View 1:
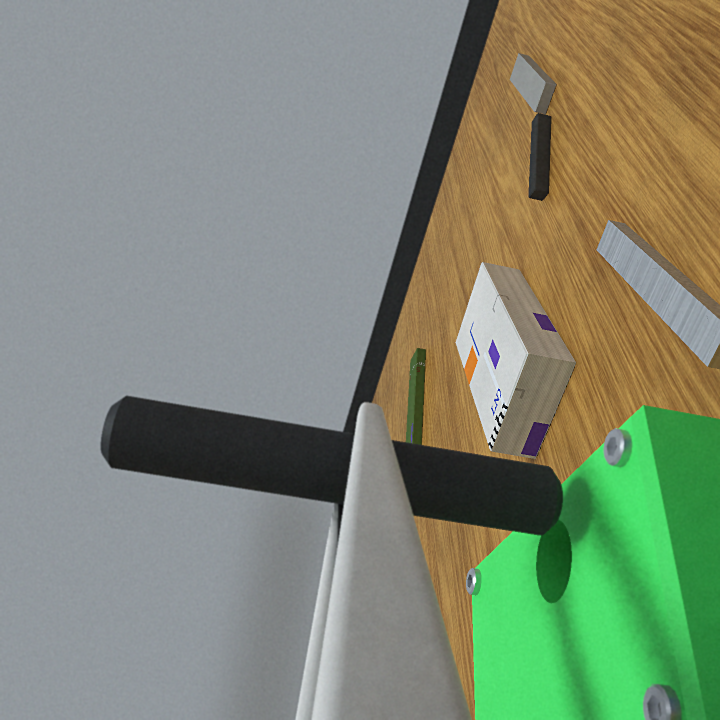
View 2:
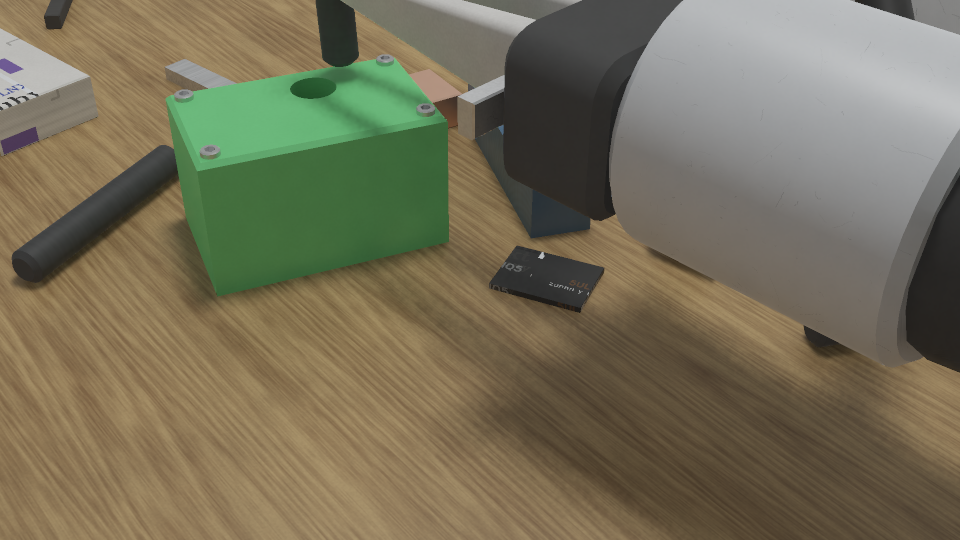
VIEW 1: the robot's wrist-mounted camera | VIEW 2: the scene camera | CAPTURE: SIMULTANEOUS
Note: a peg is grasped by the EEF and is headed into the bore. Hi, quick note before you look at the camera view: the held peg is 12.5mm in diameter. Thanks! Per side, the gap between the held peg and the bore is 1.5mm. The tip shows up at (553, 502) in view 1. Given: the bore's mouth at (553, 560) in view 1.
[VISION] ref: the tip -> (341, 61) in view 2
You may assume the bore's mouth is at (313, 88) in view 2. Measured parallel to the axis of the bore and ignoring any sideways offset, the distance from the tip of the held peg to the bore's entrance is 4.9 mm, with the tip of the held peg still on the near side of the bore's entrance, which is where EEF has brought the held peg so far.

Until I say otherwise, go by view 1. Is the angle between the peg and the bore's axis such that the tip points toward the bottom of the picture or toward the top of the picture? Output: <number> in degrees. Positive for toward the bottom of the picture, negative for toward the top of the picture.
0

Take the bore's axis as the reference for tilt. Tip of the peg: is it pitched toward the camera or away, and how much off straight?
Toward, 2°

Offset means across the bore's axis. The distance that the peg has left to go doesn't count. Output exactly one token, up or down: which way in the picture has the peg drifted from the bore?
up

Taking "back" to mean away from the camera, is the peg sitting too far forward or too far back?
too far forward

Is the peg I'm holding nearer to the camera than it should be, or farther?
It's nearer than it should be.
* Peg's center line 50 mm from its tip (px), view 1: (278, 457)
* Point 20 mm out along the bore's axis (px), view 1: (452, 545)
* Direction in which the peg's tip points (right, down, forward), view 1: [0.98, 0.17, 0.09]
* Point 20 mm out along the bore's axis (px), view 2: (308, 32)
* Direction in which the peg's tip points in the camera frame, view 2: [0.03, 0.81, 0.59]
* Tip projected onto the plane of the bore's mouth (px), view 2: (342, 74)
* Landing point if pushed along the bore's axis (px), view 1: (578, 506)
